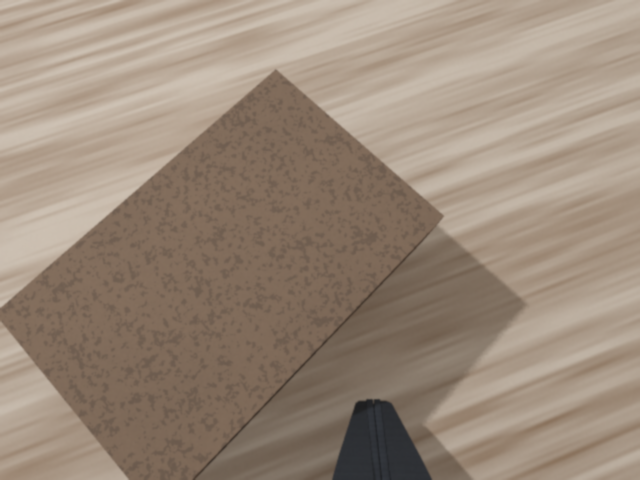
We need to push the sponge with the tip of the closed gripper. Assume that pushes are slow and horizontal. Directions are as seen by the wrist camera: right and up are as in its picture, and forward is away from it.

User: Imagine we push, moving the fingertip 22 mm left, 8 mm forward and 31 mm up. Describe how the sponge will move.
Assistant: It slides, and turns counterclockwise by about 10° (seen from above).

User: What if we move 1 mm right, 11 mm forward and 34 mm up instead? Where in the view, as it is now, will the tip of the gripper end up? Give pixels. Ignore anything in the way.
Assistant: (371, 281)
